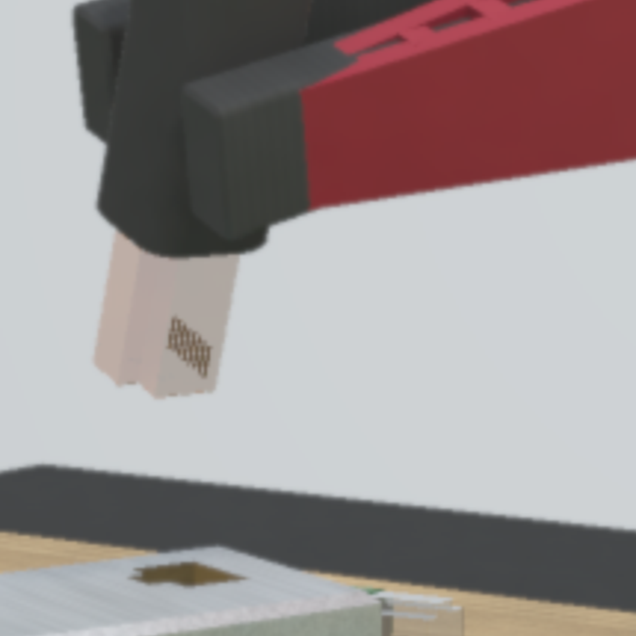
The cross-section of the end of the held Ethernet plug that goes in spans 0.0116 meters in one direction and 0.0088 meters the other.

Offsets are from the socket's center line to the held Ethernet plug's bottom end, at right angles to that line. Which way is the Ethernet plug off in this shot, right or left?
It's off to the left.

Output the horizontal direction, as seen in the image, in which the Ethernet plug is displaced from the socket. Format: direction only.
left

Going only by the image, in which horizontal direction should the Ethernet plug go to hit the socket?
Rightward

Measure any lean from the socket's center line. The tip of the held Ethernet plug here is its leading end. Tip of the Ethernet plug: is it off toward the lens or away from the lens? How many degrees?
Away from the lens, 18°

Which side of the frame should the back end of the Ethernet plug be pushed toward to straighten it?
Left

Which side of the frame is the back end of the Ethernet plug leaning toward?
Right
